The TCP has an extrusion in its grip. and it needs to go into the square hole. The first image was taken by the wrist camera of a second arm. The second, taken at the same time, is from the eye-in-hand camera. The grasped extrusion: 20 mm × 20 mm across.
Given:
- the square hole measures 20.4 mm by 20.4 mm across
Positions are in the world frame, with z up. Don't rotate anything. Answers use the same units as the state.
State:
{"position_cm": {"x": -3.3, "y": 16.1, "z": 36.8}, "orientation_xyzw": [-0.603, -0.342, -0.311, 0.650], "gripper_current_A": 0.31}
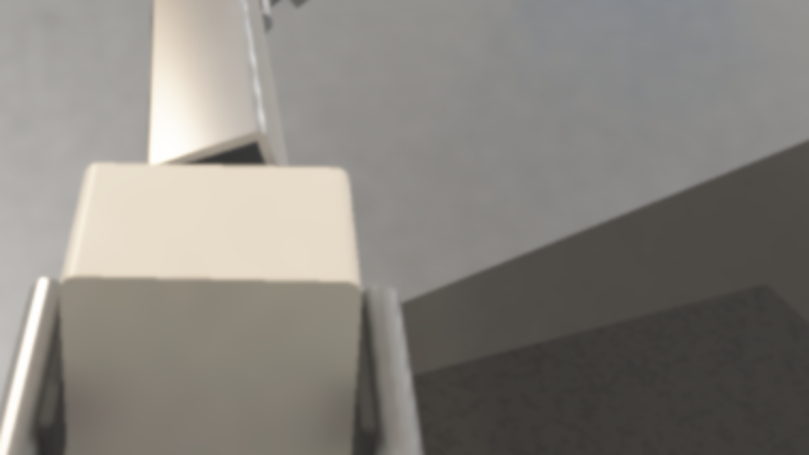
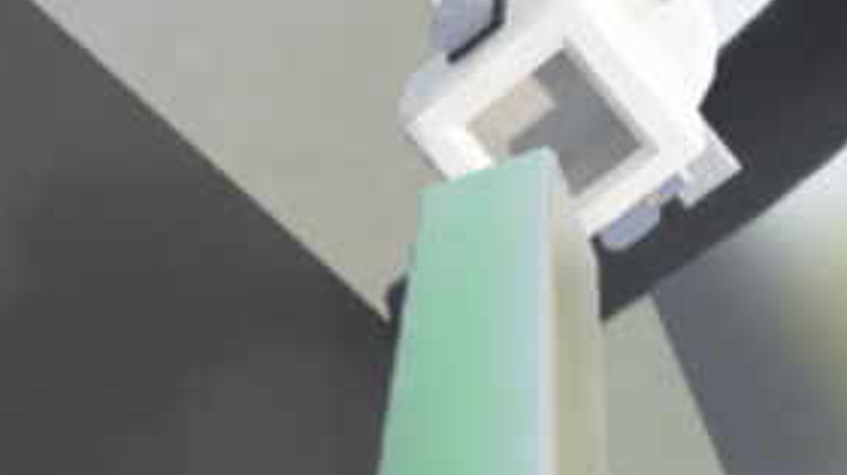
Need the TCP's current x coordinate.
-3.3
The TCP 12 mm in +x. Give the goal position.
{"x": -2.1, "y": 16.1, "z": 36.8}
